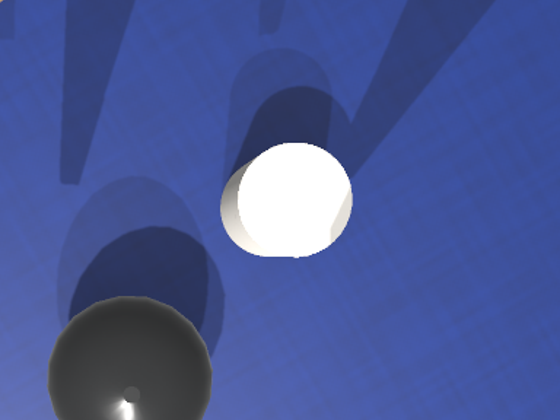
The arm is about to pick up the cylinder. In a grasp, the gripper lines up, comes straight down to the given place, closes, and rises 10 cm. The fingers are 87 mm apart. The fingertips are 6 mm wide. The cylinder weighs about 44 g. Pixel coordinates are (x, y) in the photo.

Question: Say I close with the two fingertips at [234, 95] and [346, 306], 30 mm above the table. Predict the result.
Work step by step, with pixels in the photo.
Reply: Way in: clear.
The fingers overlap it by 9 mm from their tips.
Width at the pads: 39 mm
Once gripped, the pads press on it head-on.
Weight: about 44 g
Center of mass: [281, 204], 1 mm horizontally from the middle of where it's gripped
The pads can hold that.
Answer: It's held firmly, and lifts cleanly.
